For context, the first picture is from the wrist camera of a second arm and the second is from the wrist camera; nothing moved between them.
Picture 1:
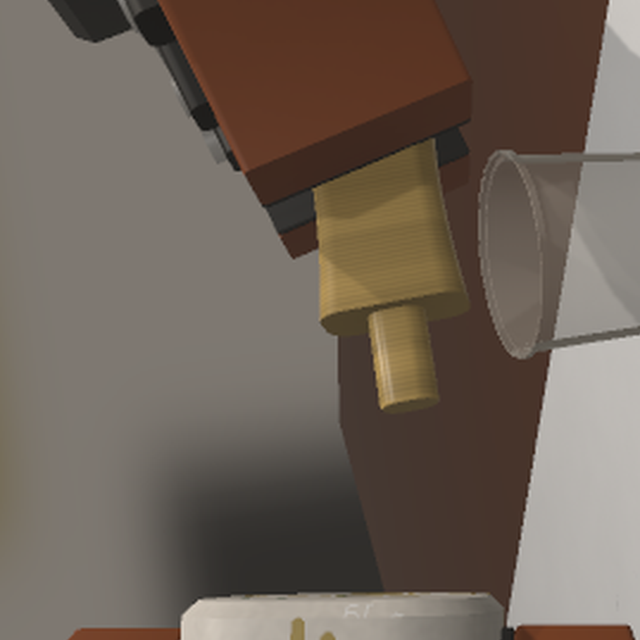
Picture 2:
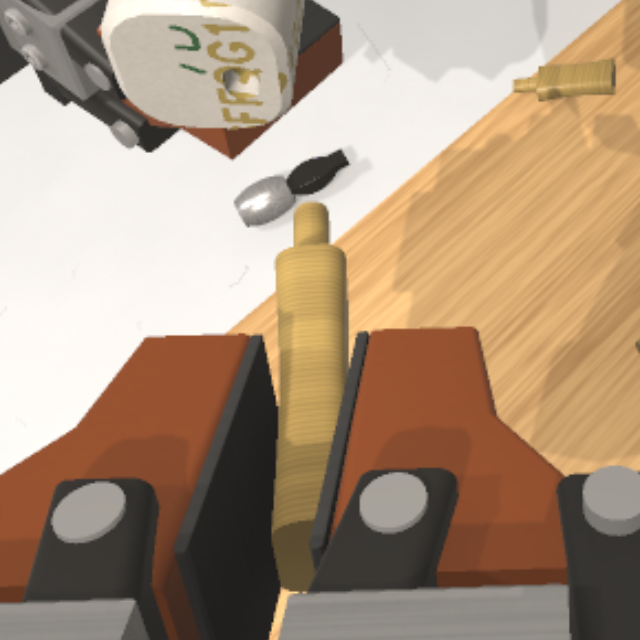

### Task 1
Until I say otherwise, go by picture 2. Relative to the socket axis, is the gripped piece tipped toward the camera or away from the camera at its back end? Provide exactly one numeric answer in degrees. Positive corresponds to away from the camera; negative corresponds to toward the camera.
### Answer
-12

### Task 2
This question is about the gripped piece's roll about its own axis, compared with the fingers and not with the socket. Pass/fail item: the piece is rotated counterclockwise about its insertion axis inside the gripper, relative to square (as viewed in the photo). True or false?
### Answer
False

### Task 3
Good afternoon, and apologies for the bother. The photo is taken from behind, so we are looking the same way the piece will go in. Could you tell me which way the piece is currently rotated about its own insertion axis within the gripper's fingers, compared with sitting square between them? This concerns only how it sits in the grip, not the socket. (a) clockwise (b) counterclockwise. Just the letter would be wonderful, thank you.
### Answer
a

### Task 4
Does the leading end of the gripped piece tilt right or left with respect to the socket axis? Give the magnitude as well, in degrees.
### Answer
left, 5 degrees

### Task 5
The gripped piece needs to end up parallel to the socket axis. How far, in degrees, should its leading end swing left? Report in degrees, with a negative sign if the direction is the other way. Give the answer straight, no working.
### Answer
-5
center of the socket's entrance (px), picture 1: (378, 594)
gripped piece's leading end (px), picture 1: (410, 405)
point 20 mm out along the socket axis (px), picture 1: (385, 366)
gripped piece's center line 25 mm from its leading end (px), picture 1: (376, 181)
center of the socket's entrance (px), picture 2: (241, 83)
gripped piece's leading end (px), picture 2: (311, 217)
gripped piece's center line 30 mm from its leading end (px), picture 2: (317, 472)
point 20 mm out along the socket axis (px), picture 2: (215, 229)
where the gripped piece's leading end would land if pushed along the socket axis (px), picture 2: (325, 89)
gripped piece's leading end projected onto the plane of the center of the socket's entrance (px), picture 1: (406, 591)

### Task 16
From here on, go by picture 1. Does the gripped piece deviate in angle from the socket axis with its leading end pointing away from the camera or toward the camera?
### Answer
toward

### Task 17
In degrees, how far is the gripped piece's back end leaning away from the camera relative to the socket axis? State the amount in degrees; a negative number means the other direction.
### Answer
9
